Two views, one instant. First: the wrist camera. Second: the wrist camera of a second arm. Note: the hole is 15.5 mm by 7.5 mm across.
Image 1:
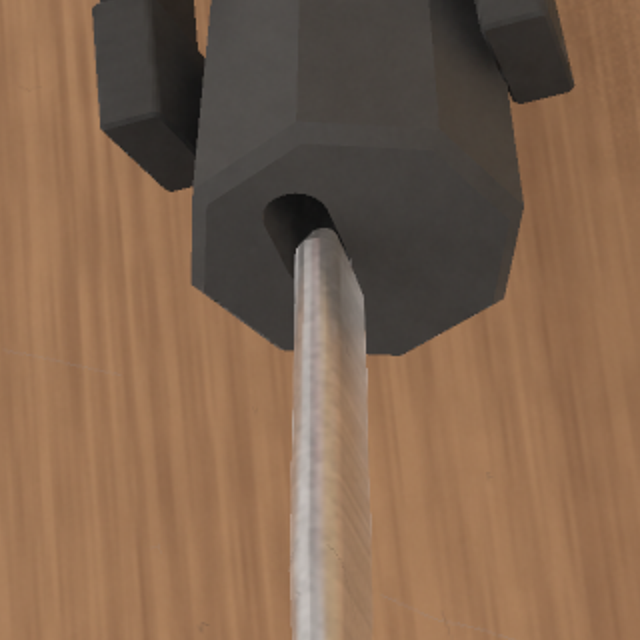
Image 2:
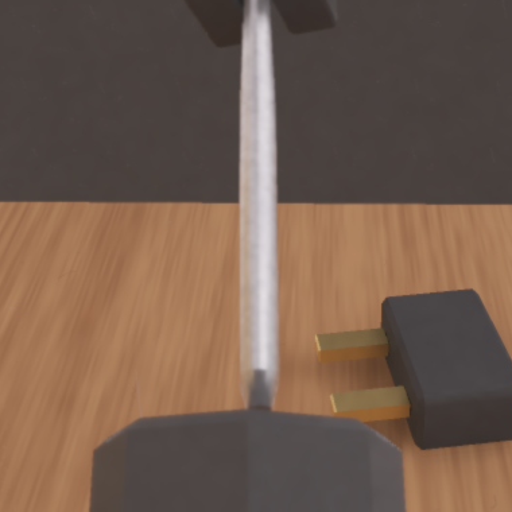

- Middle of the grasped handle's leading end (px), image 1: [330, 252]
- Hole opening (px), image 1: [307, 241]
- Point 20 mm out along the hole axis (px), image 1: [305, 380]
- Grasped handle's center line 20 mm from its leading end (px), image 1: [331, 393]
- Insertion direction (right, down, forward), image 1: [-0.01, -0.66, 0.75]
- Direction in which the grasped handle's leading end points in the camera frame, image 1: [-0.02, -0.66, 0.76]
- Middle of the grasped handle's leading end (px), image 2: [259, 412]
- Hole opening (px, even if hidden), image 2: [280, 432]
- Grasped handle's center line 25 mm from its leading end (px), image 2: [258, 230]
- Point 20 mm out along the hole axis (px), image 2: [278, 282]
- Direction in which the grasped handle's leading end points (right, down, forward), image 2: [0.00, 0.89, -0.46]
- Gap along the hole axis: 3 mm
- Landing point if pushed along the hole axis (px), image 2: [259, 432]
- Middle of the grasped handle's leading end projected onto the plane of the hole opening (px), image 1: [330, 235]

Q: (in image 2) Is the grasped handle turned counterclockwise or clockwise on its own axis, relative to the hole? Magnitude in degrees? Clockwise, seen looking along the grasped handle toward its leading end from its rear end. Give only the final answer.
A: 0 degrees

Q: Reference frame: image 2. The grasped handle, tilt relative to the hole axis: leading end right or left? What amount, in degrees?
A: 0 degrees

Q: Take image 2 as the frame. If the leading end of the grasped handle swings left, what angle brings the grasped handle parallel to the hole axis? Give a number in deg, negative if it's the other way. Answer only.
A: 0

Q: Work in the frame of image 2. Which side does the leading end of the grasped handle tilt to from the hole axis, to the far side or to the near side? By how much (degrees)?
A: 0 degrees
